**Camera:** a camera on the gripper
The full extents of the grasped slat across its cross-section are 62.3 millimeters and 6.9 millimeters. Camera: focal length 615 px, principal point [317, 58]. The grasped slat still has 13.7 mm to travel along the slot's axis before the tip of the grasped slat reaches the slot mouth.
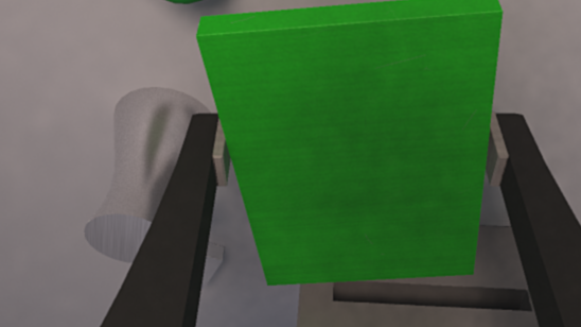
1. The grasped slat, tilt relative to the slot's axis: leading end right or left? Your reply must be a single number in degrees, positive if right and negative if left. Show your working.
Leading end at [368, 270]
50 mm back along its center line: [359, 163]
If it were straight, that would be at [379, 166]
The difference has a component of 20.2 px left
At about 3.94 px/mm, that's 20.2 / 3.94 = 5.1 mm
Its rear end leans asin(5.1 / 50) = 6° that way, so its leading end points right
=> 6
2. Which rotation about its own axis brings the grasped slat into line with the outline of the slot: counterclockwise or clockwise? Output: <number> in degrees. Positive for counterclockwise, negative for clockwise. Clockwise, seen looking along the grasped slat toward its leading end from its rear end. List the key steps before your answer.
Across its leading end, its midline runs from [268, 275] to [471, 264]
Matched to the slot, that would run from [268, 270] to [472, 269]
So it's rolled about 3° counterclockwise
=> -3
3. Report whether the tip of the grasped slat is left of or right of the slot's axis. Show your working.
Leading end at [368, 270], slot at [430, 294]
Gap along the axis ≈ 13.7 mm
Pushed straight in, it lands at [366, 292]
Its miss has a component of 63.9 px left
Scale that way ≈ 3.18 px/mm
Offset = 63.9 / 3.18 = 20.1 mm
=> Left
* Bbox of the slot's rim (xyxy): [332, 279, 532, 311]
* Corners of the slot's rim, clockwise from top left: [333, 279], [527, 289], [532, 311], [332, 300]
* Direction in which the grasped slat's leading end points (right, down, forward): [0.10, 0.76, 0.64]
